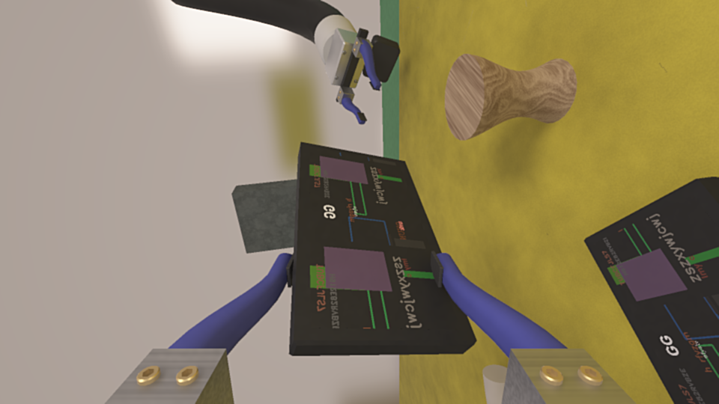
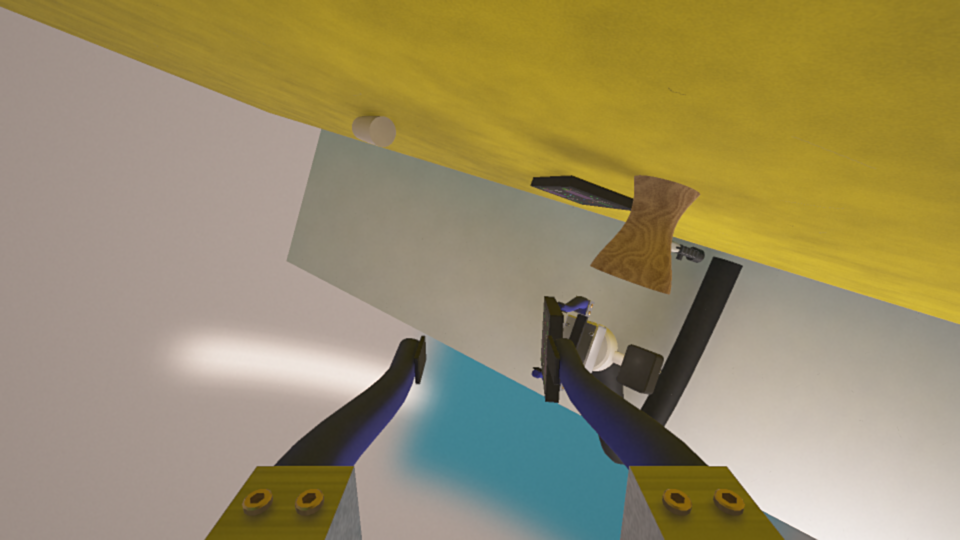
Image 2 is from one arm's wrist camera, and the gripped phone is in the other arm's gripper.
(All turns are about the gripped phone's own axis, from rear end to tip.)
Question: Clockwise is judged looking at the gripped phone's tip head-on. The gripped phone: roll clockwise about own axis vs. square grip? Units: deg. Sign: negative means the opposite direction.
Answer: -17
